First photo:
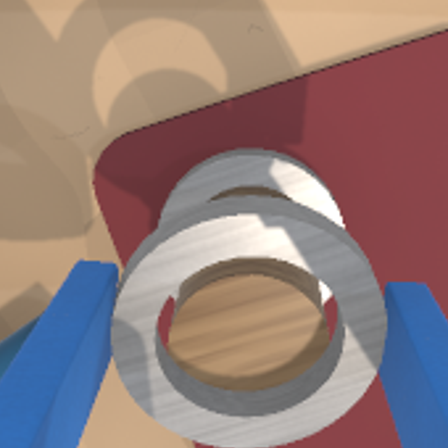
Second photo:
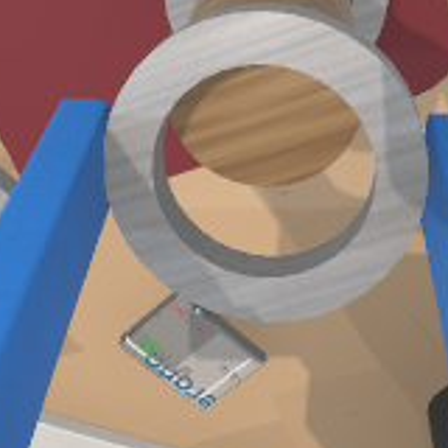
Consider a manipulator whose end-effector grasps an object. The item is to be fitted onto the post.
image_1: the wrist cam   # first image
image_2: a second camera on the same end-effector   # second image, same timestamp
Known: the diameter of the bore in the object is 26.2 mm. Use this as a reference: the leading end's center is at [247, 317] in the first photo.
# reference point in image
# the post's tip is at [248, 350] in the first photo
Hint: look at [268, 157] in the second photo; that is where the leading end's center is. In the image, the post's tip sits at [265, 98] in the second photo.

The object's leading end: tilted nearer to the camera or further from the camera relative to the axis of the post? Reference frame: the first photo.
Nearer
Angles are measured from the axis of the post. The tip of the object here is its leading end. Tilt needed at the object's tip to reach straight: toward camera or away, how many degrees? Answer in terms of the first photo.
Away, 8°
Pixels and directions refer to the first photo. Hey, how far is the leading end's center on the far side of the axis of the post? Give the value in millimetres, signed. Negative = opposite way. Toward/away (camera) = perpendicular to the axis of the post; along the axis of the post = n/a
-6.7
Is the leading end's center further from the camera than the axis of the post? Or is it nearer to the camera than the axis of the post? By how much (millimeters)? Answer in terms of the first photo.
6.7 mm nearer
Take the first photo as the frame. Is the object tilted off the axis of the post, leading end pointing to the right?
No
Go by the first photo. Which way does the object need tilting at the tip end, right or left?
Right
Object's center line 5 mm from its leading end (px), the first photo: [249, 335]
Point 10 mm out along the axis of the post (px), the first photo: [248, 381]
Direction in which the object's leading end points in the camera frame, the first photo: [-0.03, -0.38, 0.93]
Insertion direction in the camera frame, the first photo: [0.04, -0.25, 0.97]
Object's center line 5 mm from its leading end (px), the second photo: [264, 171]
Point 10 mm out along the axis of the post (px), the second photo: [262, 131]
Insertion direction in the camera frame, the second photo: [0.01, -0.36, 0.93]
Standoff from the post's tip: 2.9 mm
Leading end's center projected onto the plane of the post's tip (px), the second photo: [269, 147]
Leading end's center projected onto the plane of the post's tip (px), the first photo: [247, 309]
